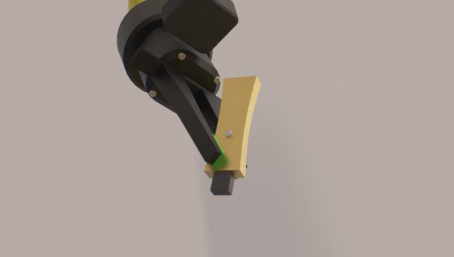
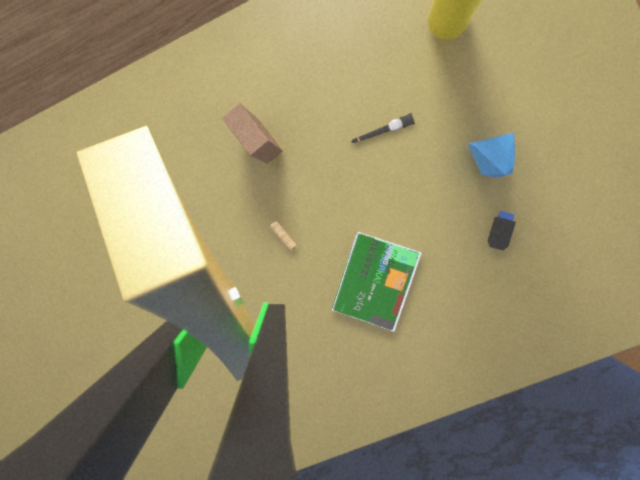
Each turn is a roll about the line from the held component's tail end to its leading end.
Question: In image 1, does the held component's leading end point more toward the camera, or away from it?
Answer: Toward

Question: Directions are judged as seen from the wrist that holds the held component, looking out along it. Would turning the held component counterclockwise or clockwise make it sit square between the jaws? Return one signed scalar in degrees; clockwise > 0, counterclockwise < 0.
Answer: 27.2
